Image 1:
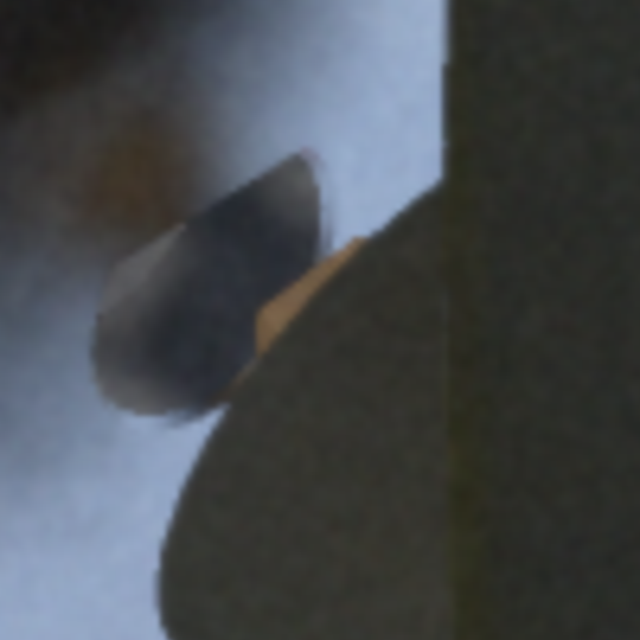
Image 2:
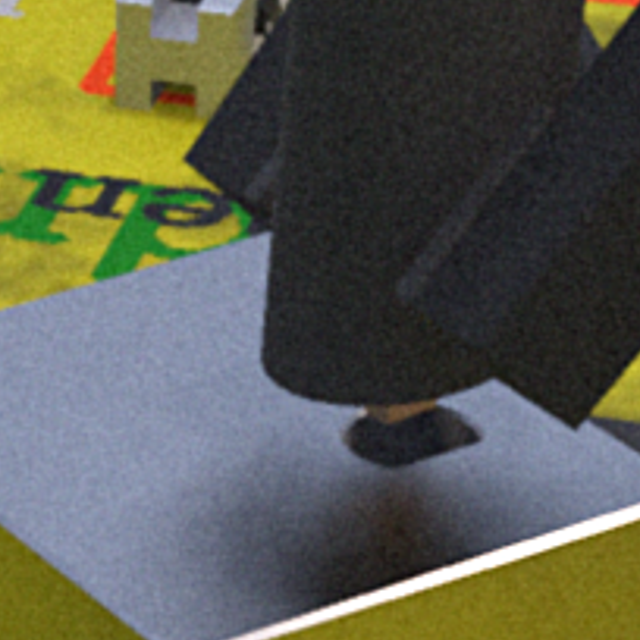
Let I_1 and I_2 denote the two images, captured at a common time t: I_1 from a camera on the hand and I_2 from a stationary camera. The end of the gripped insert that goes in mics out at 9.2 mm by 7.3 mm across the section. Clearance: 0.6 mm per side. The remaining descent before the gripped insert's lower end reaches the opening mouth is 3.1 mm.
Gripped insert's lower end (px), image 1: (315, 307)
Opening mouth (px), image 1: (217, 286)
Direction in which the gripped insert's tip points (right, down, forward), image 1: [-0.71, -0.44, 0.56]
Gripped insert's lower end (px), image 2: (398, 405)
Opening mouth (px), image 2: (412, 435)
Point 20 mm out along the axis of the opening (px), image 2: (421, 206)
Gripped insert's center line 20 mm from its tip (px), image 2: (420, 184)
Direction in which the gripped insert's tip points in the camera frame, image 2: [0.00, 0.88, 0.48]
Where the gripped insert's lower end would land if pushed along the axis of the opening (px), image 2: (396, 441)
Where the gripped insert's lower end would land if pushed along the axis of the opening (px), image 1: (250, 263)
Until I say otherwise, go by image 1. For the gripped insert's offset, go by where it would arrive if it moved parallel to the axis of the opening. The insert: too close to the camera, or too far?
Too far
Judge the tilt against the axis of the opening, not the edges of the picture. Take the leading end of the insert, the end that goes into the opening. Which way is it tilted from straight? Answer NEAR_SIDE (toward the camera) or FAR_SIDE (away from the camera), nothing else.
FAR_SIDE
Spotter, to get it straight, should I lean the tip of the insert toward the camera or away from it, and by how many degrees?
Toward the camera, 4°
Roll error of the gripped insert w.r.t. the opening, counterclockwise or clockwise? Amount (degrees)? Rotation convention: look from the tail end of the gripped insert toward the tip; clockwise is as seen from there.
Counterclockwise, 5 degrees
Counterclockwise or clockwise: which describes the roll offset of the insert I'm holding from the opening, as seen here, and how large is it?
Counterclockwise, 5°.
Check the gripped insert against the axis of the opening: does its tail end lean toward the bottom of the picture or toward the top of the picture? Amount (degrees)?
Up, 3 degrees
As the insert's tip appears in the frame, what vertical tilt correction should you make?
Tip tilted up
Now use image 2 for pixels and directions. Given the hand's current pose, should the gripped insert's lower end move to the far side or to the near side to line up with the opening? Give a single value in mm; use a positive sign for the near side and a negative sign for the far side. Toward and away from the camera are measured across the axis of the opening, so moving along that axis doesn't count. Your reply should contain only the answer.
-1.0
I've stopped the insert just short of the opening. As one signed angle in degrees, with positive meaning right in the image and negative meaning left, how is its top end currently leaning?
3°
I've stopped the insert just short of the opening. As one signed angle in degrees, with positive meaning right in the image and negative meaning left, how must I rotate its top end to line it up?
-3°
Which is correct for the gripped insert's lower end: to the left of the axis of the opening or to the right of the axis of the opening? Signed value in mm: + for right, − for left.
-1.2
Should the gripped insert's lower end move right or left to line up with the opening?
Right
